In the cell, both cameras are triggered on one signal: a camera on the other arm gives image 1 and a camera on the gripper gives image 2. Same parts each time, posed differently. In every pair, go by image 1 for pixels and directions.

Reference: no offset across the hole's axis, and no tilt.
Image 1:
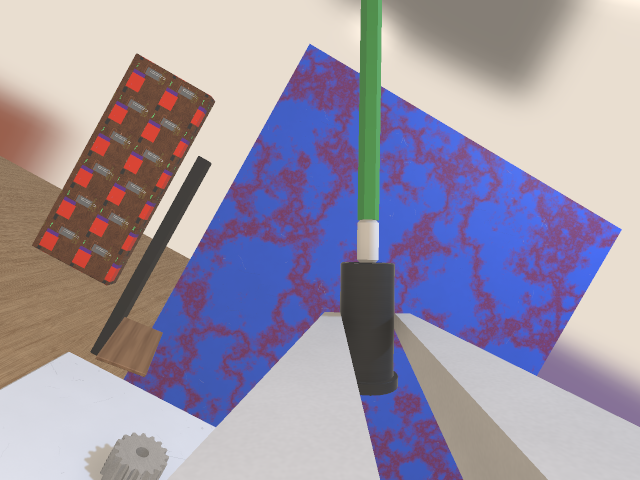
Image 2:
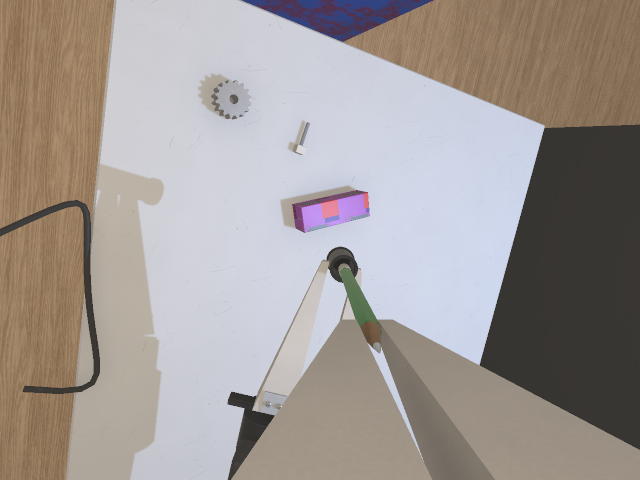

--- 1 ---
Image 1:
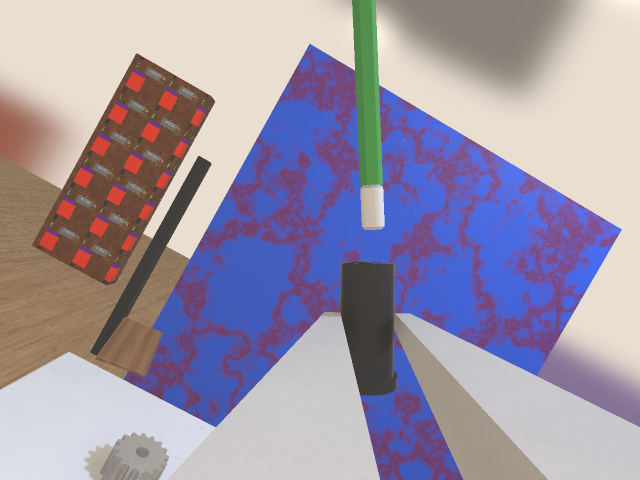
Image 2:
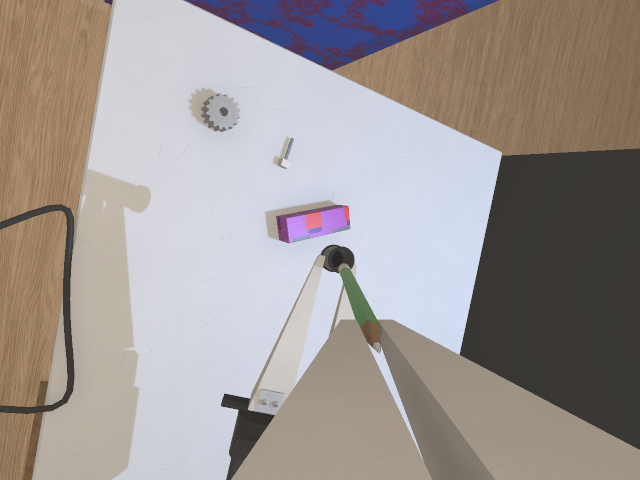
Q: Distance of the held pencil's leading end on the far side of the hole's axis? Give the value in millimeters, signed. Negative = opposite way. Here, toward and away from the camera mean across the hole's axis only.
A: -5
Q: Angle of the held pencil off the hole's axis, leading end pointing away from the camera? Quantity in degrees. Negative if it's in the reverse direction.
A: 7.1

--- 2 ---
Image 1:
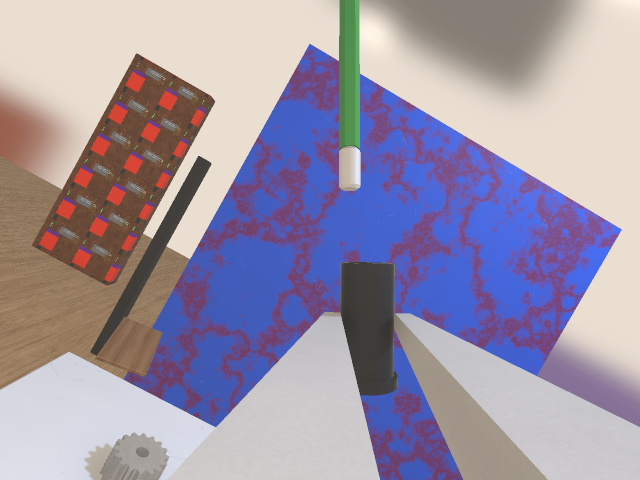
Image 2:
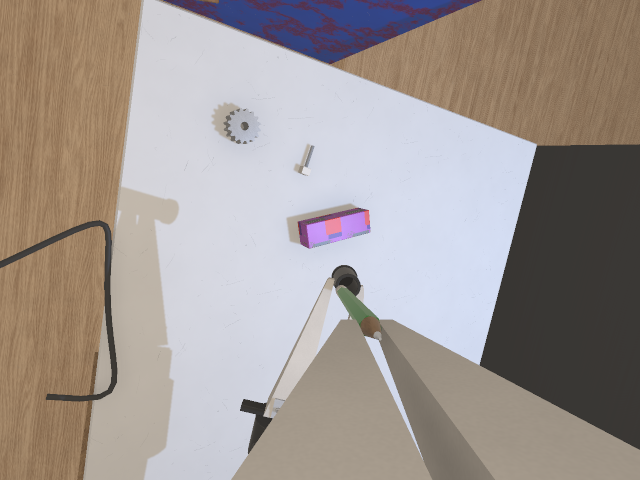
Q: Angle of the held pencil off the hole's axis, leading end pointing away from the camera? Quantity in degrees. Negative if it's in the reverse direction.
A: -5.6

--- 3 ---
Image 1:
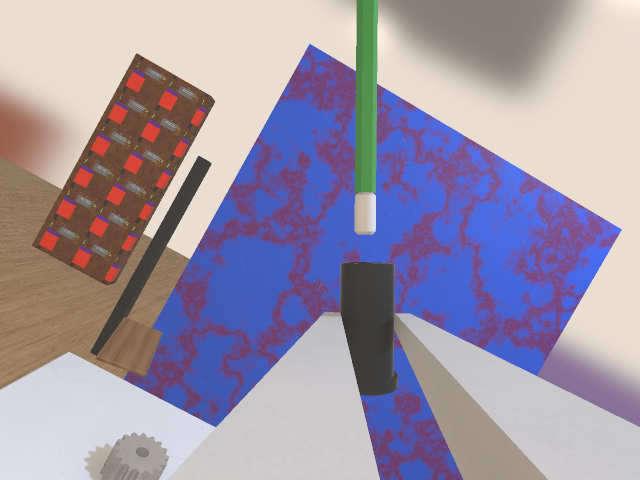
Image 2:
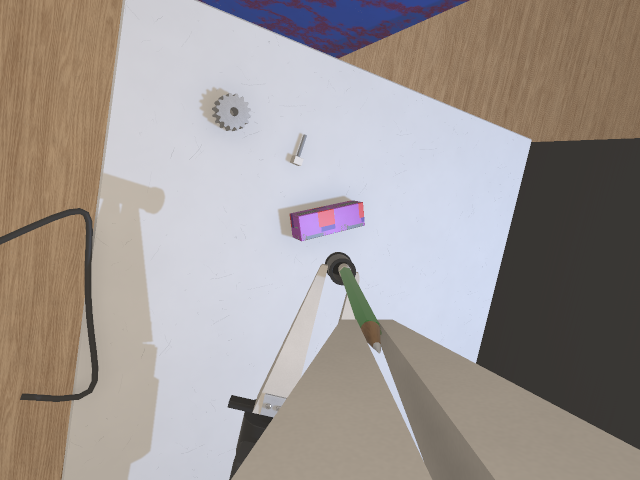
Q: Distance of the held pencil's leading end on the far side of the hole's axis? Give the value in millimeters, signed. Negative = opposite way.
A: 3
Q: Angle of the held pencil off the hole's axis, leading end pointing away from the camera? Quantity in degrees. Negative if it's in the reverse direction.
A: 2.4

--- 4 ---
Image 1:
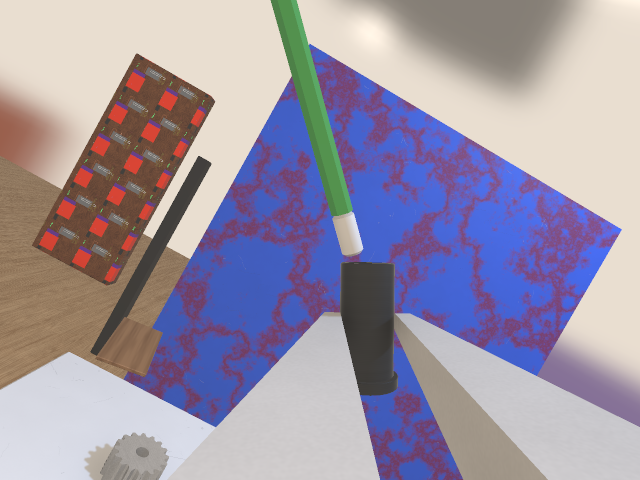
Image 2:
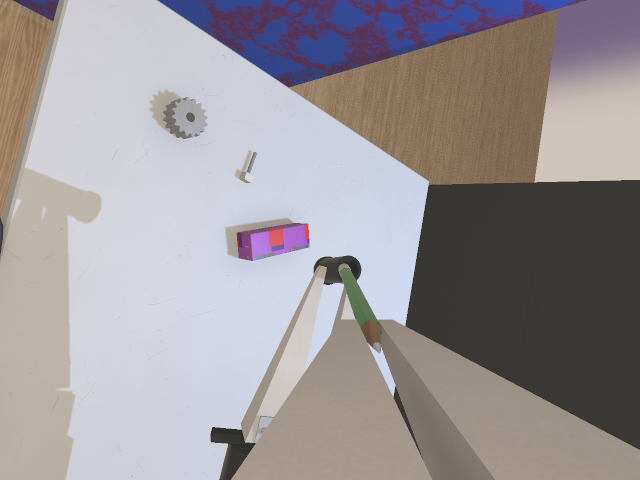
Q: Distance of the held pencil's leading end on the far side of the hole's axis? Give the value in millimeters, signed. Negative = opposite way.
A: -1
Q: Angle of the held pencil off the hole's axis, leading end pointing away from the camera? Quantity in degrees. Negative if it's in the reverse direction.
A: 16.4
